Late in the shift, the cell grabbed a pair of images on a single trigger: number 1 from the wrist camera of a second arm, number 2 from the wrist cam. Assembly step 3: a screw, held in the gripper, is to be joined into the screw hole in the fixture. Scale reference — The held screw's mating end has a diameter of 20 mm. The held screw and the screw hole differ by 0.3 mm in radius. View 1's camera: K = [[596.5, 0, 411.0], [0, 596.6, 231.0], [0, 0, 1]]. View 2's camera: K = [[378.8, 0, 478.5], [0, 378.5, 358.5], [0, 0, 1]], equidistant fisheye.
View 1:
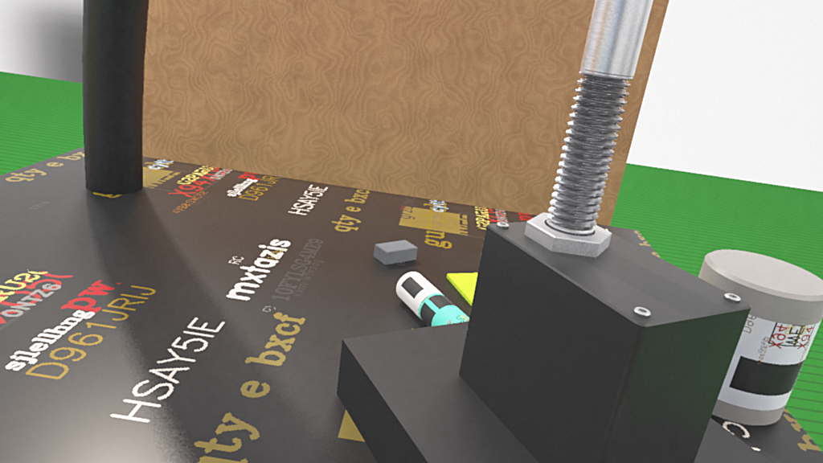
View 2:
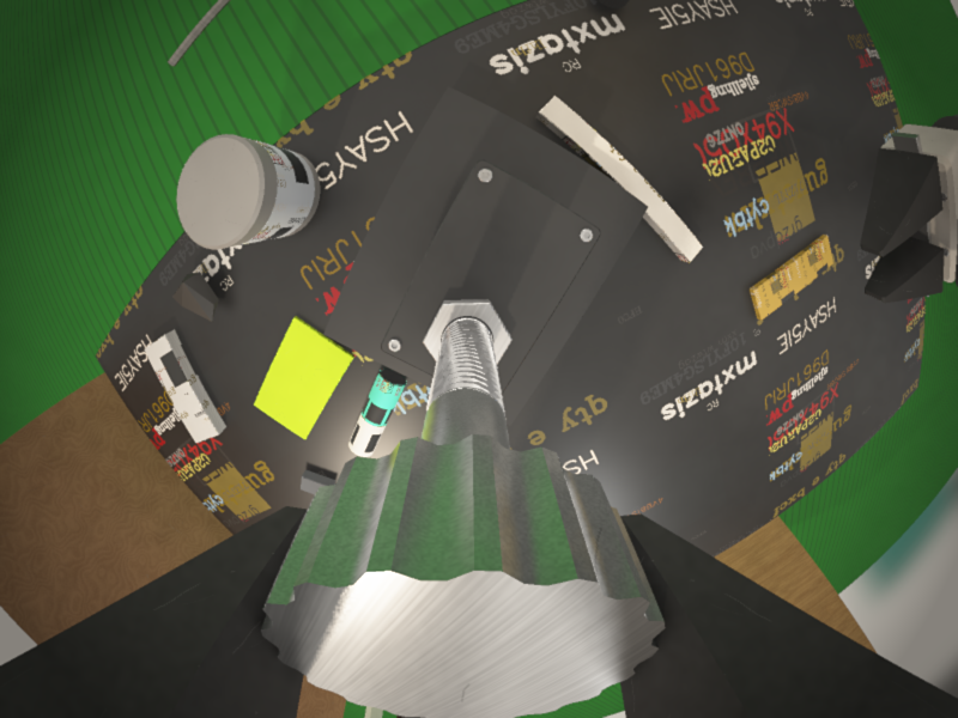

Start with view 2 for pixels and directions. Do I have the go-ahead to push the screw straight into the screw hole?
Yes. It's lined up and straight, so guide it straight in.
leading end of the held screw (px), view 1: (569, 226)
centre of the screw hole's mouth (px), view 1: (569, 226)
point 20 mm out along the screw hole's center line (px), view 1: (580, 179)
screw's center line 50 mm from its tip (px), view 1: (599, 103)
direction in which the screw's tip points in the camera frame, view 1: [-0.13, 0.93, 0.35]
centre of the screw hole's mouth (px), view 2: (467, 341)
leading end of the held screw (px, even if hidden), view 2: (467, 341)
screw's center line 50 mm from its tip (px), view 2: (465, 402)
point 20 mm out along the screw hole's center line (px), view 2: (466, 360)
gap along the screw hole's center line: 0.2 mm
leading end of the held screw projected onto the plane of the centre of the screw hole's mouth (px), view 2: (467, 341)
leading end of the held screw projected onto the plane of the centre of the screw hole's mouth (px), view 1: (569, 226)

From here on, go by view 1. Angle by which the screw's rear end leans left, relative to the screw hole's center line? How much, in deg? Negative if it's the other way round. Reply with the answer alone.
0.0
